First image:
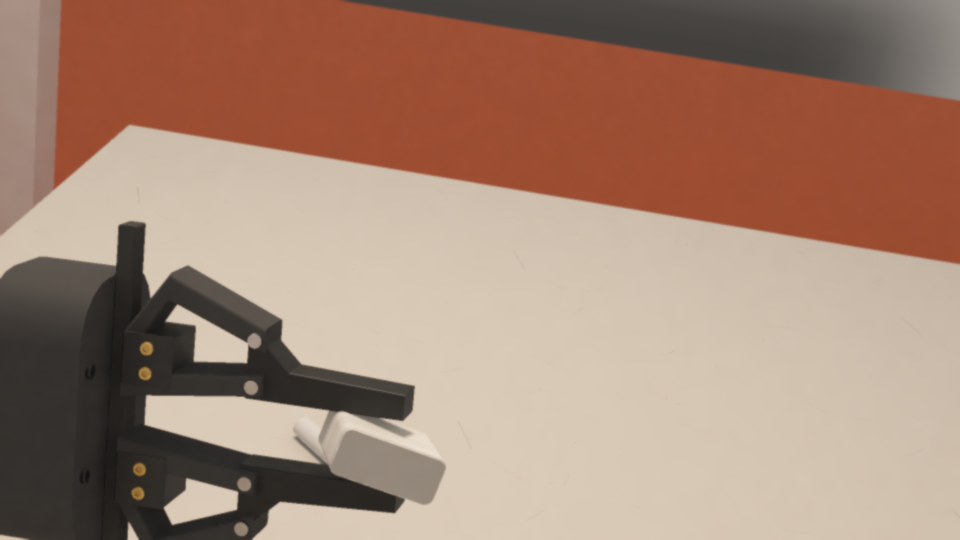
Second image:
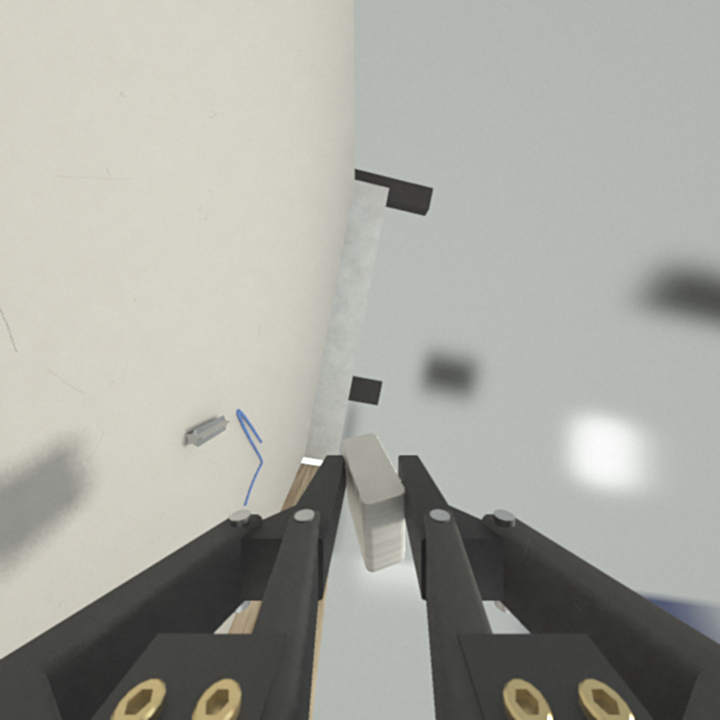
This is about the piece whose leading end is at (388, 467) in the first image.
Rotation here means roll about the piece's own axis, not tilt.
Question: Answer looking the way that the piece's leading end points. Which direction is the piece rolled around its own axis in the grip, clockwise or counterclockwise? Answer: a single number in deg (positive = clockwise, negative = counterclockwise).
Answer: -18
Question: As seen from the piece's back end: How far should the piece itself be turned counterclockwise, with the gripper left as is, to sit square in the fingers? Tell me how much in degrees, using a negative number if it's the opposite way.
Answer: -18
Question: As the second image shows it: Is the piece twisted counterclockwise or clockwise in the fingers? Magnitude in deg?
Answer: Counterclockwise, 18 degrees
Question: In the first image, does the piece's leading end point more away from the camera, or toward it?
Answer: Toward
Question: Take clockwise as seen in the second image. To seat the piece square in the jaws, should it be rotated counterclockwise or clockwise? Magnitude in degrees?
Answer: Clockwise, 18 degrees
